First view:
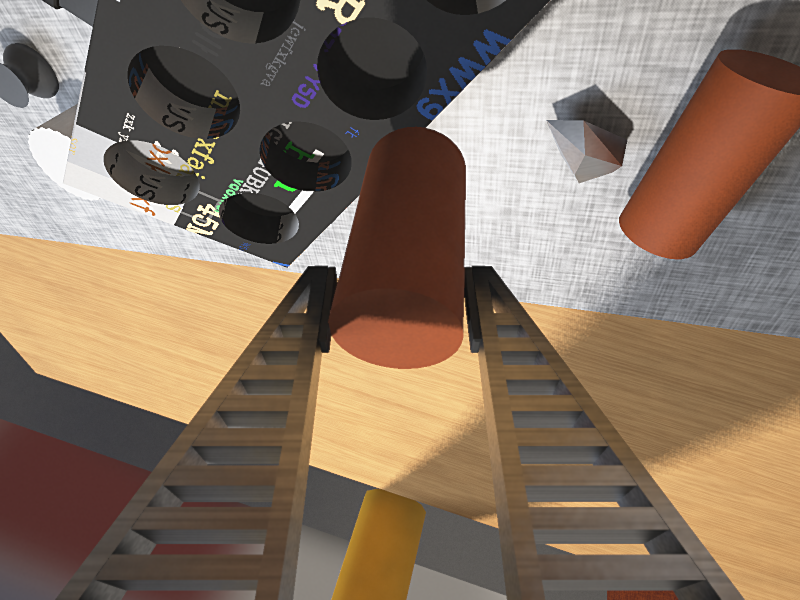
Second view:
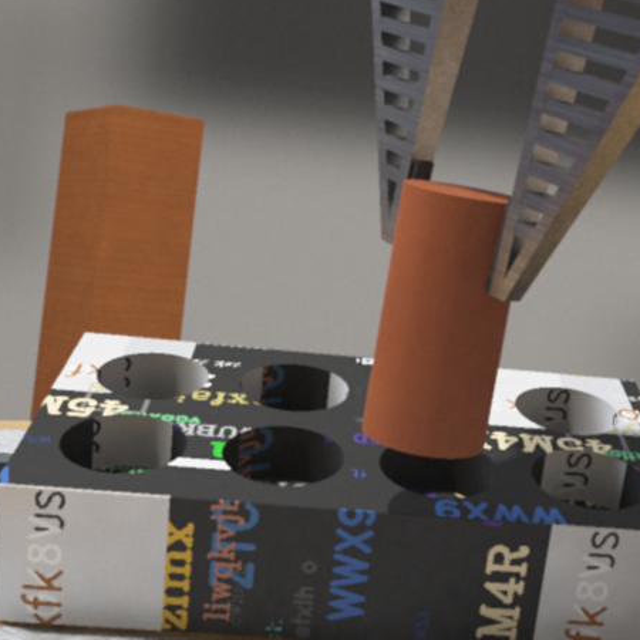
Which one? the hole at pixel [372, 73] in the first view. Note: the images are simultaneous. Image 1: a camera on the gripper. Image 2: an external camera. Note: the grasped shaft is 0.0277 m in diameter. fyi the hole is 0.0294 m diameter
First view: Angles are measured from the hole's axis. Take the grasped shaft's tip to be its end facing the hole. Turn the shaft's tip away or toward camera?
toward
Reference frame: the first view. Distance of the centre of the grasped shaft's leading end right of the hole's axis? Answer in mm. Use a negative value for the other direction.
12.3
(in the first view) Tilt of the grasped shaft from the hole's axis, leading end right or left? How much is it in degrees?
6° right
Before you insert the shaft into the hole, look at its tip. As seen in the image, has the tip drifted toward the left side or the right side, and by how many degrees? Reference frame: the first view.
The right side, 6 degrees
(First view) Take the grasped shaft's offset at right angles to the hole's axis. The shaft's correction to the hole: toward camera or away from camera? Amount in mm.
Toward camera, 17.5 mm.
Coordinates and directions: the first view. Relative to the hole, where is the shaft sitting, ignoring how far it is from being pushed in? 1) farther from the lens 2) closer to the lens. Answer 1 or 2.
1
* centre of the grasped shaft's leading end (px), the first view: (416, 172)
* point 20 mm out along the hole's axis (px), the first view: (369, 123)
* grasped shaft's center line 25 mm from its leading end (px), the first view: (408, 232)
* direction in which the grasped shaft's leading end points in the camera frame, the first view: [0.10, -0.77, 0.63]
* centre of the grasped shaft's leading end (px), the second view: (423, 436)
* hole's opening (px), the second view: (438, 466)
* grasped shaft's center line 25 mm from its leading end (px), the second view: (442, 327)
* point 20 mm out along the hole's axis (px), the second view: (448, 392)
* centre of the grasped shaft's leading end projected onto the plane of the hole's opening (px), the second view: (413, 508)
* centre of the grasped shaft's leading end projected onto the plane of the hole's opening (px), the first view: (415, 128)
